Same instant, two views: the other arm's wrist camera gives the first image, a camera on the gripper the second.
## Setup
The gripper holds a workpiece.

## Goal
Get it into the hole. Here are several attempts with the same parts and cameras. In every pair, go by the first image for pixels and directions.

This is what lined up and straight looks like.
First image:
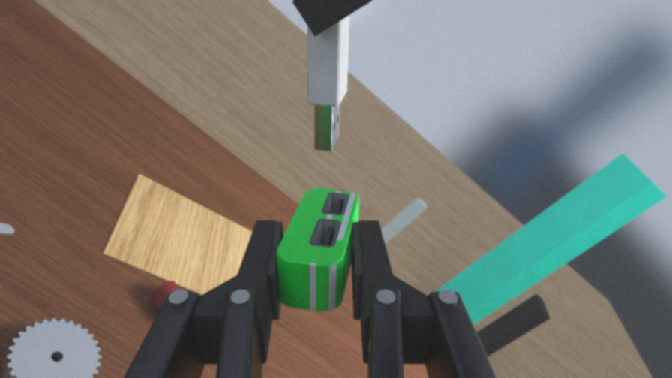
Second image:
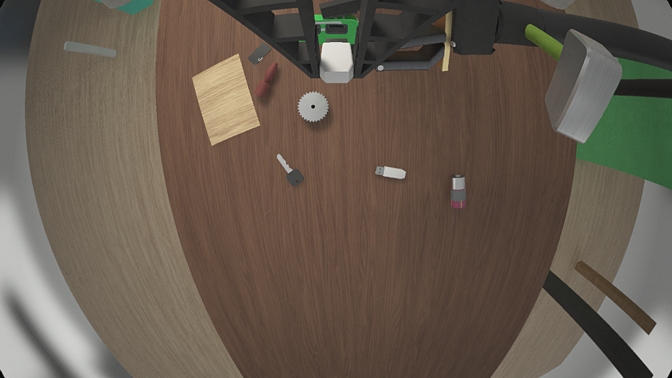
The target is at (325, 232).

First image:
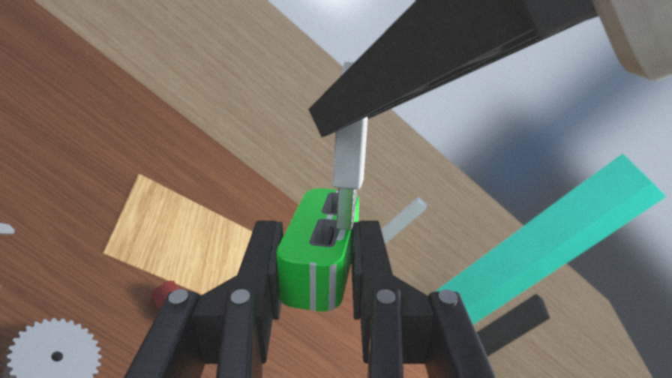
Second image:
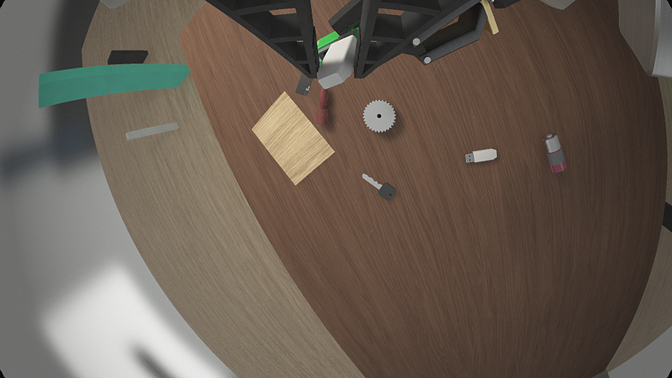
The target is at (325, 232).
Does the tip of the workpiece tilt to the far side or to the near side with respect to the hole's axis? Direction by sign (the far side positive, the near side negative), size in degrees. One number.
-14
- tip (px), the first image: (345, 223)
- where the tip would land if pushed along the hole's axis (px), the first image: (345, 228)
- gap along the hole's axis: 2 mm

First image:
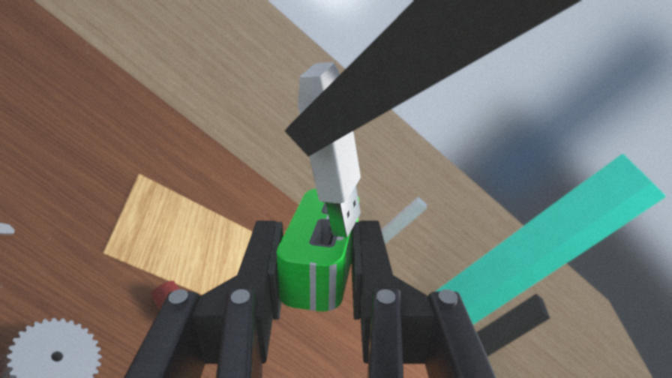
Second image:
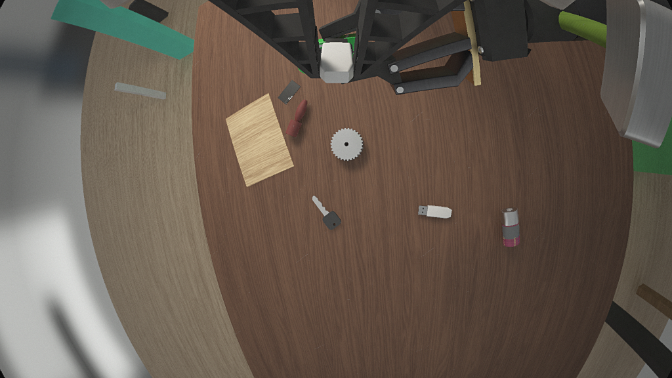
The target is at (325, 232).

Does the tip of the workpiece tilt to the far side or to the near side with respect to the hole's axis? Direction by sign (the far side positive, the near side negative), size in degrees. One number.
4
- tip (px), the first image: (347, 224)
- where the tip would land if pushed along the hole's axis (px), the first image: (346, 233)
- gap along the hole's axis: 3 mm

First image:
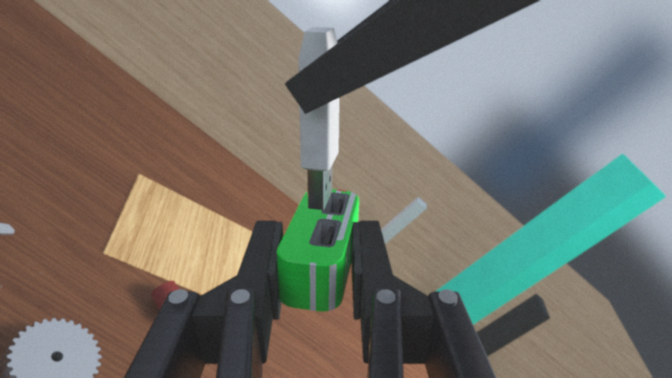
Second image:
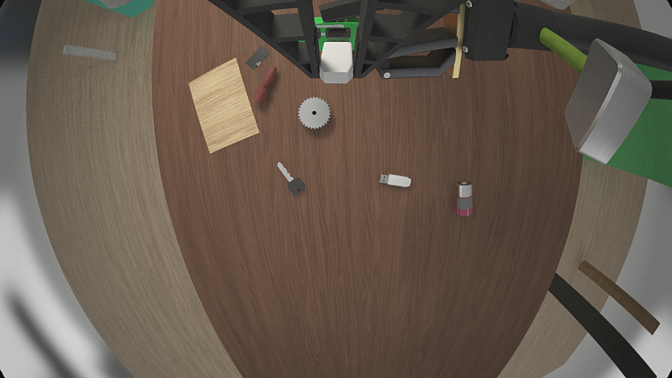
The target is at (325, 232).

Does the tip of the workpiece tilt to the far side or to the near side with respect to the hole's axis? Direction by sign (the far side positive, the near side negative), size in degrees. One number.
-2
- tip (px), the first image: (320, 200)
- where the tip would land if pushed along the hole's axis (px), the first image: (320, 231)
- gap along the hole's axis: 10 mm

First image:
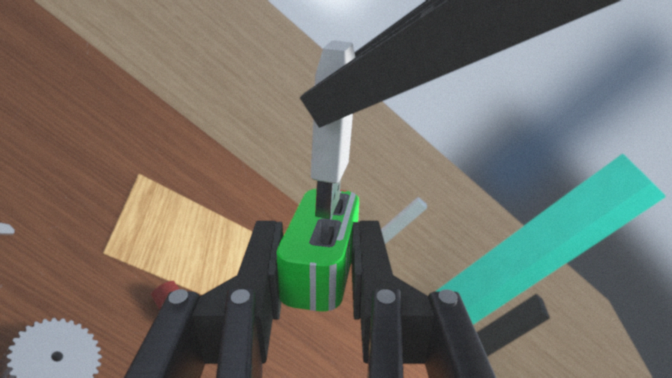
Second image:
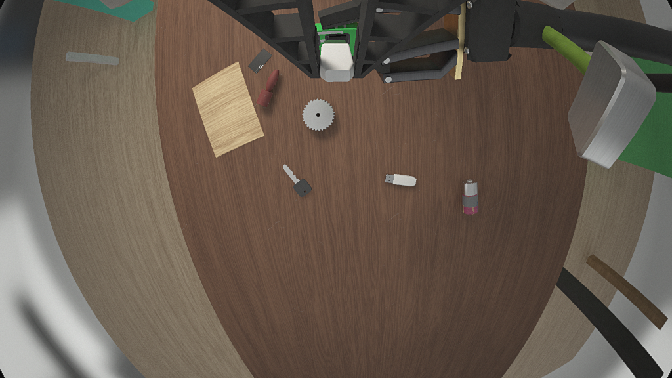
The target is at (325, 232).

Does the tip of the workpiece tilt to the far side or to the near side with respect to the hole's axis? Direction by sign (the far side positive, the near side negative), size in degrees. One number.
2
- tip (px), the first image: (327, 207)
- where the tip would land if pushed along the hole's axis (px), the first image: (327, 229)
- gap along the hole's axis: 7 mm

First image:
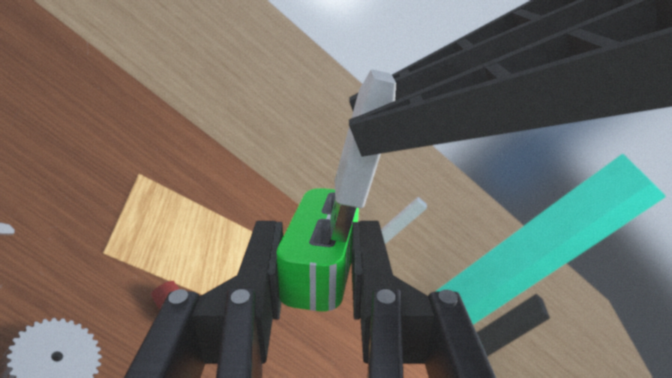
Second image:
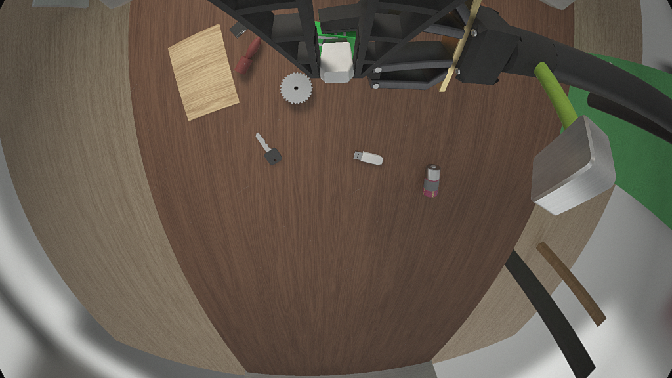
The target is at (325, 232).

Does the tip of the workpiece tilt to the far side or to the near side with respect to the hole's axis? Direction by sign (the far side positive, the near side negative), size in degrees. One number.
0
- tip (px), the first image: (337, 229)
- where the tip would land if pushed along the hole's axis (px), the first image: (337, 234)
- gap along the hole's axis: 1 mm
